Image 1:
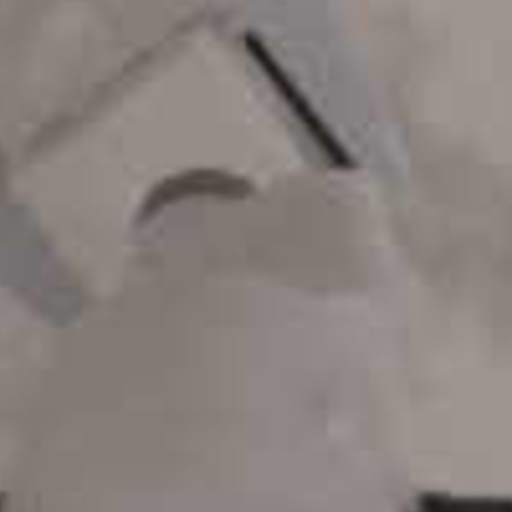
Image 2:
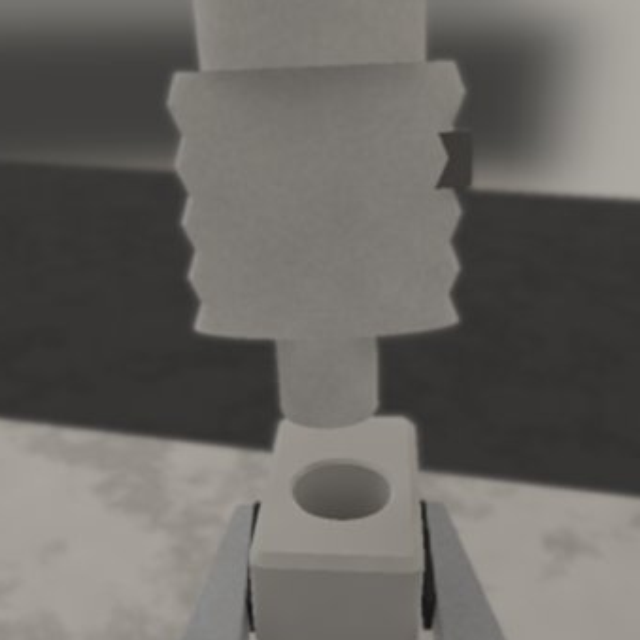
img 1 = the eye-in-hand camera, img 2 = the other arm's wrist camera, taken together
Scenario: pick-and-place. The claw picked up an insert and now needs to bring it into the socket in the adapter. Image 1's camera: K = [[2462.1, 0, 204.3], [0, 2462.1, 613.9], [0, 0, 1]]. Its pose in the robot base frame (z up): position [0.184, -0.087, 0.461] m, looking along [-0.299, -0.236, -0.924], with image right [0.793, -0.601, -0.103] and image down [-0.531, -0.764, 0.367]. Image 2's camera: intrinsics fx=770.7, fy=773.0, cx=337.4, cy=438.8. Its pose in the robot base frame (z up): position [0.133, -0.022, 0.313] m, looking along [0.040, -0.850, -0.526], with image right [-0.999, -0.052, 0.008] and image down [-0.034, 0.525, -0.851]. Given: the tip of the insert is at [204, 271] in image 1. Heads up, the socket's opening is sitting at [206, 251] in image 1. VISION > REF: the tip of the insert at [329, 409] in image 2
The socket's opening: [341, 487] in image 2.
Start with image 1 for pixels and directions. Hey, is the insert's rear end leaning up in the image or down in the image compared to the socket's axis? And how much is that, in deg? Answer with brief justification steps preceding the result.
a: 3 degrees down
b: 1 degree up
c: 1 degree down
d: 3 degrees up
Tip at [204, 271]
50 mm back along its center line: [204, 491]
If it were straight, that would be at [128, 451]
The difference has a component of 39.6 px down in the image
At about 14.7 px/mm, that's 39.6 / 14.7 = 2.7 mm
Its rear end leans asin(2.7 / 50) = 3° that way, so its tip points up in the image
Answer: a
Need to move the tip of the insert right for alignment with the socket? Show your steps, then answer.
Tip at [204, 271], socket at [206, 251]
Gap along the axis ≈ 13.2 mm
Pushed straight in, it lands at [219, 236]
Its miss has a component of 12.7 px right
Scale that way ≈ 11.24 px/mm
Offset = 12.7 / 11.24 = 1.1 mm
Answer: no
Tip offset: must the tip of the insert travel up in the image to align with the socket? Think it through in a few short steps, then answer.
Tip at [204, 271], socket at [206, 251]
Gap along the axis ≈ 13.2 mm
Pushed straight in, it lands at [219, 236]
Its miss has a component of 15.1 px up in the image
Scale that way ≈ 11.13 px/mm
Offset = 15.1 / 11.13 = 1.4 mm
Answer: no
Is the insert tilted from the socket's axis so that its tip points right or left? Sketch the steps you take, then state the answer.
Tip at [204, 271]
50 mm back along its center line: [204, 491]
If it were straight, that would be at [128, 451]
The difference has a component of 75.5 px right
At about 15.34 px/mm, that's 75.5 / 15.34 = 4.9 mm
Its rear end leans asin(4.9 / 50) = 6° that way, so its tip points left
Answer: left
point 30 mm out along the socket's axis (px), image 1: [168, 338]
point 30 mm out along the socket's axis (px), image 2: [342, 291]
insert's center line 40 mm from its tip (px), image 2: [314, 87]
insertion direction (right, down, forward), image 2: [0.00, 0.85, 0.53]
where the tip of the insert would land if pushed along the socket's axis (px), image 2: [330, 488]
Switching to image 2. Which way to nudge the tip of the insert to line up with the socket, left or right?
right
